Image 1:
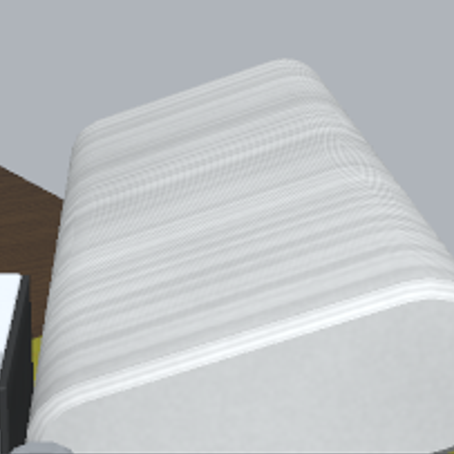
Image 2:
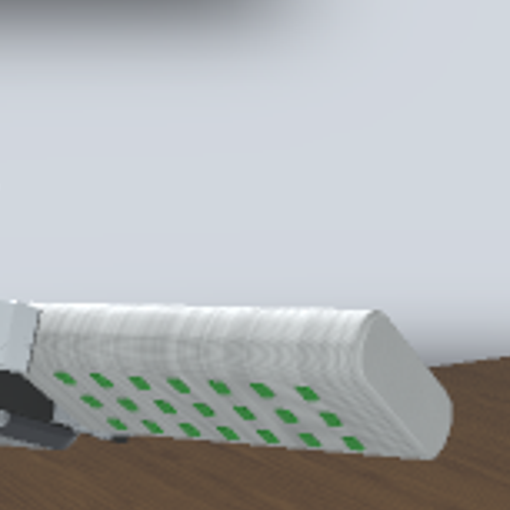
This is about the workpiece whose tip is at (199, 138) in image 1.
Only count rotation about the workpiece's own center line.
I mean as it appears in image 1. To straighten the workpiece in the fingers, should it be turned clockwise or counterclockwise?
Clockwise

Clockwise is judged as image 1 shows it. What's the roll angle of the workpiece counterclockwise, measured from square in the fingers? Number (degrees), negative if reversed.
19

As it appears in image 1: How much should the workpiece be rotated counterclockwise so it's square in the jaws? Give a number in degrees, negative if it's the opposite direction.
-19
